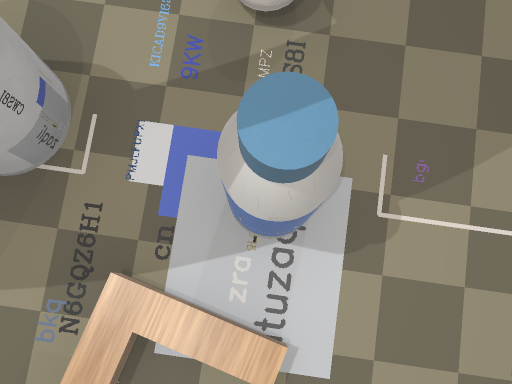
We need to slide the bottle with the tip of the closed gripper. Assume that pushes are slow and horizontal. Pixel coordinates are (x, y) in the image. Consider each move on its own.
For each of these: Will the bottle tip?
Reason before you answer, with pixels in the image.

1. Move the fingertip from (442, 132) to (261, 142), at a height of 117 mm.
Center of mass: (275, 174)
The push is 117 mm up, and the edge of the base is 22 mm past the center of mass.
Tipping takes table friction over about 0.2, and most tables have more.
Answer: Yes

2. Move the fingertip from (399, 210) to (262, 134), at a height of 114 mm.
Center of mass: (275, 174)
The push is 114 mm up, and the edge of the base is 22 mm past the center of mass.
Tipping takes table friction over about 0.2, and most tables have more.
Answer: Yes
